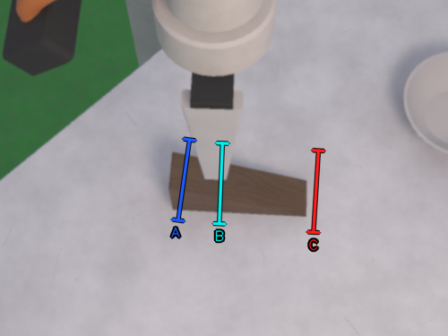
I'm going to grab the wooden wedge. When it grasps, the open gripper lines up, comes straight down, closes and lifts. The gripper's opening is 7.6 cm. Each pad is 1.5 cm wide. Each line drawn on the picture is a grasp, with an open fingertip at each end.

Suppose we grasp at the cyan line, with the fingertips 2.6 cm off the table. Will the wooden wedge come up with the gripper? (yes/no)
yes
